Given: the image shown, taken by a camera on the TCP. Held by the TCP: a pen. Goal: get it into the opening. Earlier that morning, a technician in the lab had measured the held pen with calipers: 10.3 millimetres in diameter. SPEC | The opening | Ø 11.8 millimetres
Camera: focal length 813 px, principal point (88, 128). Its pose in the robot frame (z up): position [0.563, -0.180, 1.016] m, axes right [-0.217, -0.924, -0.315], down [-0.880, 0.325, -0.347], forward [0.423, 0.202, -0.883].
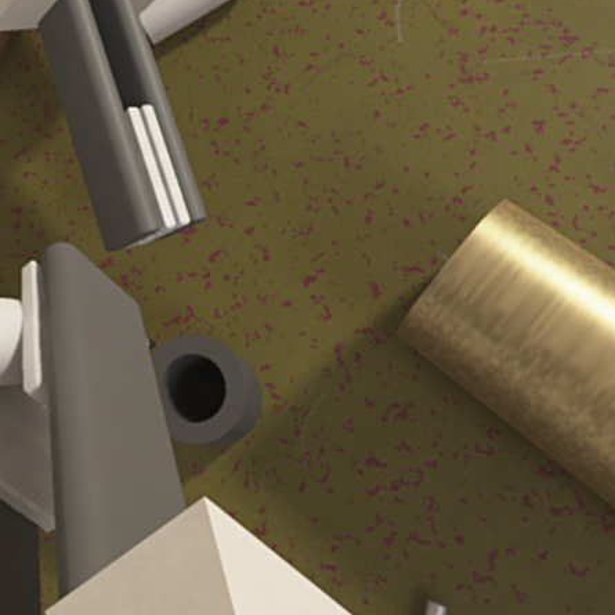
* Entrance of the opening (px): (193, 387)
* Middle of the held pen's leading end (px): (153, 344)
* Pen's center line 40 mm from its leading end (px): (41, 342)
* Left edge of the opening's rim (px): (160, 388)
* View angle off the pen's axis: 22°
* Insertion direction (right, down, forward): [0.31, 0.35, 0.88]
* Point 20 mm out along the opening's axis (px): (167, 379)

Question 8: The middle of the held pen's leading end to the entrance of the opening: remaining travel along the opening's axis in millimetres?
Can't tell exactly from nearly end-on: about 0 to 9 mm. A side view would settle it.
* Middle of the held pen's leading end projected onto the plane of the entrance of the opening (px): (160, 347)

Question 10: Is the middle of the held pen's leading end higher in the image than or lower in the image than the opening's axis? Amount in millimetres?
Higher, 7.2 mm

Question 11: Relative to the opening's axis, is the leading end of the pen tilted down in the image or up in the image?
Up

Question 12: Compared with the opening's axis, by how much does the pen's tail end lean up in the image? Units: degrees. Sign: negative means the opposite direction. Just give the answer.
-6

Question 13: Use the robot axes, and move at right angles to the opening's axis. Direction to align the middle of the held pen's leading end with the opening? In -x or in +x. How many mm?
-x, 8.3 mm

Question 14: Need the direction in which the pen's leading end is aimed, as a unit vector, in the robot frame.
[0.06, -0.16, -0.99]

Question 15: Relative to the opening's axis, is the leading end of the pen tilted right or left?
Right

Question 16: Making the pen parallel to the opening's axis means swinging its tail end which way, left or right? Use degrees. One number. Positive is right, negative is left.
8

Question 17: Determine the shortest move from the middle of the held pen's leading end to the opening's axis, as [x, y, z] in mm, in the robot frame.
[-8.3, -3.8, 0.0]

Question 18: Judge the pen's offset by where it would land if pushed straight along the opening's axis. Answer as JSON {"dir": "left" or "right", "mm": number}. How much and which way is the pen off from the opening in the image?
{"dir": "left", "mm": 5.6}
